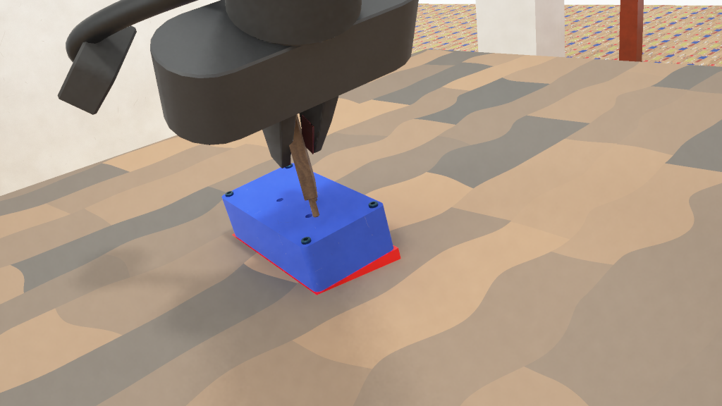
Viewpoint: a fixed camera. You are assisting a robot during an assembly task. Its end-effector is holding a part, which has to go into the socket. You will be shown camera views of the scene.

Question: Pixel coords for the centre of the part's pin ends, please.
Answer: (315, 208)

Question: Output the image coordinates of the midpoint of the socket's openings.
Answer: (293, 207)

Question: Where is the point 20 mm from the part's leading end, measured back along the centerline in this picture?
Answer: (307, 178)

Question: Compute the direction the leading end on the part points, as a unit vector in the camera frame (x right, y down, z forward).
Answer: [0.25, 0.94, 0.25]

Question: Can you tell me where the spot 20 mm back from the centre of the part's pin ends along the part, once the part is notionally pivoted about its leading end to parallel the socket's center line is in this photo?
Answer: (307, 180)

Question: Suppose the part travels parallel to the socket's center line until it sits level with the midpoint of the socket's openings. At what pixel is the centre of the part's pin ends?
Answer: (317, 214)

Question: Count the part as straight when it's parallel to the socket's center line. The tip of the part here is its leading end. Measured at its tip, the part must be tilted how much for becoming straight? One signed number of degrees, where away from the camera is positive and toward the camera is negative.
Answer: +11.8°

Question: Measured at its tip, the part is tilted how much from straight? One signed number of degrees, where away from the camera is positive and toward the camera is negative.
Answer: -11.8°

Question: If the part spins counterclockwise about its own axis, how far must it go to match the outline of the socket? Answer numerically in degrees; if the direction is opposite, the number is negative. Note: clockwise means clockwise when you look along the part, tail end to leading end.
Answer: 26.5

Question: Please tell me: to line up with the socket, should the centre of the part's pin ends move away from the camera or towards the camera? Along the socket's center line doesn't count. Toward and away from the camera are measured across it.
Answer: away

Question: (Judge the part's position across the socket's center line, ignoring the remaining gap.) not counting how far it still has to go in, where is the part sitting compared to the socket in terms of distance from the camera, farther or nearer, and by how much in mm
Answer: nearer, 20.0 mm

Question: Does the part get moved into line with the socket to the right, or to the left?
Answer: left

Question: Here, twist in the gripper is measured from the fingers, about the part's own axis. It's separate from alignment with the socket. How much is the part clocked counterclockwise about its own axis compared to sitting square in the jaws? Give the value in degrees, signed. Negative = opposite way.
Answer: -26.0
